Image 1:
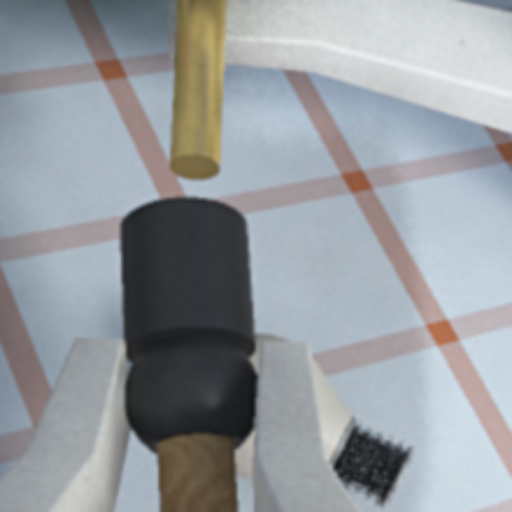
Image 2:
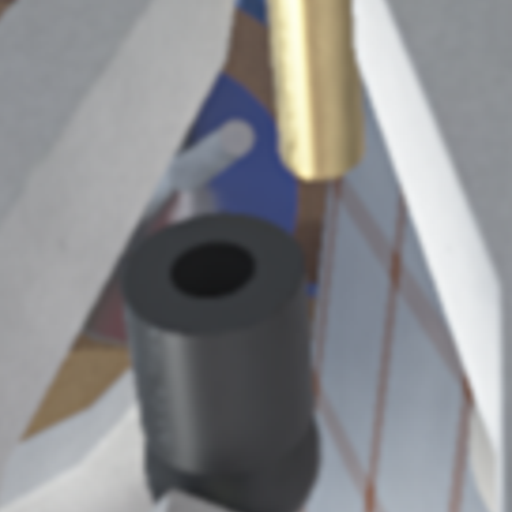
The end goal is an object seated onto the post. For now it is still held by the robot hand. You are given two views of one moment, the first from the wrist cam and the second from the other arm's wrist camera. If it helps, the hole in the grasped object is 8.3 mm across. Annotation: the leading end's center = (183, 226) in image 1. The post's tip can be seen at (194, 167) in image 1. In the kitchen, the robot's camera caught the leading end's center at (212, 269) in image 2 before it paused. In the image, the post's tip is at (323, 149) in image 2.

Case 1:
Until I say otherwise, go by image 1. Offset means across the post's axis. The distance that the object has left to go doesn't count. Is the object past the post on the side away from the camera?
No
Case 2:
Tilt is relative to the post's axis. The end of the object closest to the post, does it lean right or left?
It leans left.
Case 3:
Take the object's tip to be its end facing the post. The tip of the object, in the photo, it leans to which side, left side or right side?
left
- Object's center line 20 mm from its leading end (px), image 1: (191, 361)
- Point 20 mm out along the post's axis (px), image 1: (189, 288)
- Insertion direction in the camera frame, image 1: [0.01, -0.96, 0.28]
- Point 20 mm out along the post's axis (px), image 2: (334, 297)
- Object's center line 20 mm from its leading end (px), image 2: (229, 418)
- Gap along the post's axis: 16 mm
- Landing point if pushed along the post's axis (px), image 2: (198, 150)
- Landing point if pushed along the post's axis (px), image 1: (188, 126)
